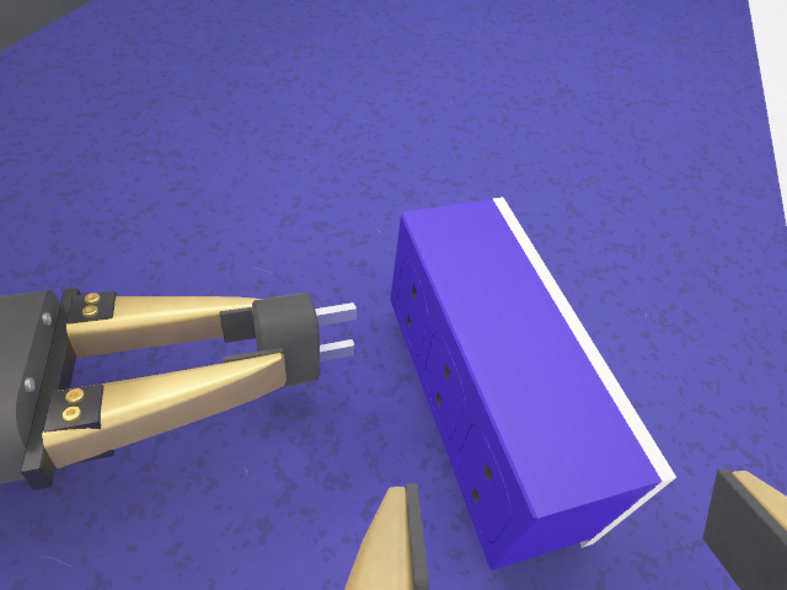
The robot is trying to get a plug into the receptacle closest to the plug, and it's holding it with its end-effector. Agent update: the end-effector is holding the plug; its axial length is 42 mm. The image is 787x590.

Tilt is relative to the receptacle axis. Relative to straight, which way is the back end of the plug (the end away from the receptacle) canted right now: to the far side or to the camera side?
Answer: Camera side

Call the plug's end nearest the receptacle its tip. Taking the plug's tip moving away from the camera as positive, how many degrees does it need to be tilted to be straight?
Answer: -3°

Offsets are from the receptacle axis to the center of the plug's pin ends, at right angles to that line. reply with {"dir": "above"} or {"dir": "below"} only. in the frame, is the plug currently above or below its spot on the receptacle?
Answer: {"dir": "below"}

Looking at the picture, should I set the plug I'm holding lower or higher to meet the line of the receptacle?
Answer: higher
